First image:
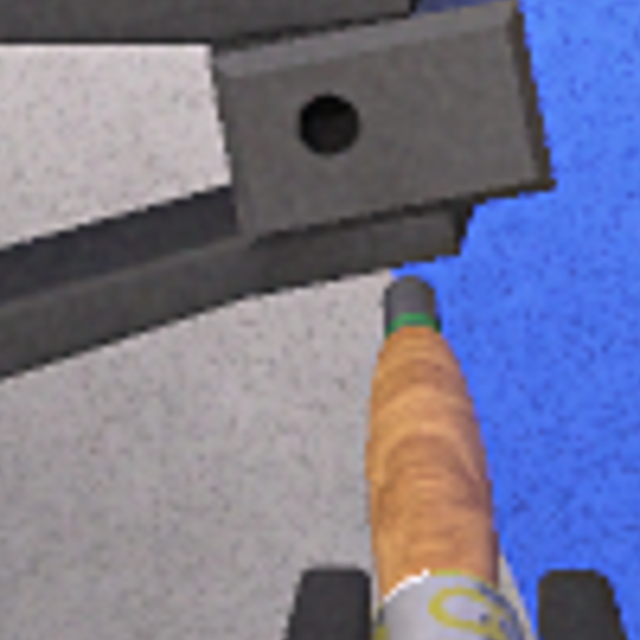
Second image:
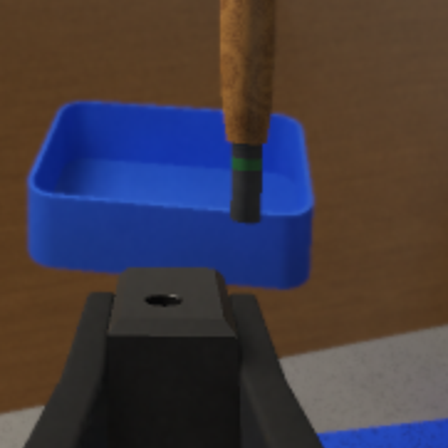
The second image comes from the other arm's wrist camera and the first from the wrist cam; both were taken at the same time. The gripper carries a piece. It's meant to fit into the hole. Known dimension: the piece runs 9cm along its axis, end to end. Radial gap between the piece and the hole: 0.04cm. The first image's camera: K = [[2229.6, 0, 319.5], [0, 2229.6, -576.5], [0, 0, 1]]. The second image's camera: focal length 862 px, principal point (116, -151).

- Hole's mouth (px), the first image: (328, 126)
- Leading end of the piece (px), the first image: (409, 301)
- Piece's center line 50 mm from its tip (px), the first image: (439, 588)
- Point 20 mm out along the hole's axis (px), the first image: (329, 192)
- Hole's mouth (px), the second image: (163, 300)
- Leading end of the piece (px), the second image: (246, 220)
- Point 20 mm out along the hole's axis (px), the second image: (161, 175)
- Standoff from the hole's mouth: 12 mm
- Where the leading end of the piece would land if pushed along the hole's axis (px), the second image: (248, 291)
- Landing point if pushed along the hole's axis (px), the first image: (404, 257)
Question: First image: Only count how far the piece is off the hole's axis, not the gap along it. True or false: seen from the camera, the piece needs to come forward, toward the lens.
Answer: True
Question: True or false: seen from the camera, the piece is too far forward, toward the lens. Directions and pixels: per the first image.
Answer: False
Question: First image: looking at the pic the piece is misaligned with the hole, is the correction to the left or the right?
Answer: to the left
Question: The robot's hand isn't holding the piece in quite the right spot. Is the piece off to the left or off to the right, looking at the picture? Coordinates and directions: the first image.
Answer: It's off to the right.
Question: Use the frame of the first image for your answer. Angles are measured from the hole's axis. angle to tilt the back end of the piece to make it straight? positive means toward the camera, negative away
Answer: +2.6°
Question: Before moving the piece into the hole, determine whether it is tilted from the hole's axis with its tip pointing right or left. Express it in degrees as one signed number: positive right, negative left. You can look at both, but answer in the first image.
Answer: 0.0
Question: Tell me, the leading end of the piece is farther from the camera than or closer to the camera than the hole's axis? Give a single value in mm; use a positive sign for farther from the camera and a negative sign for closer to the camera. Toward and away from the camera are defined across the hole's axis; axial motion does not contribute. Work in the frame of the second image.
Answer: 6
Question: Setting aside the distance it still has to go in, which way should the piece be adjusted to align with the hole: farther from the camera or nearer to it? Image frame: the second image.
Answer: Nearer
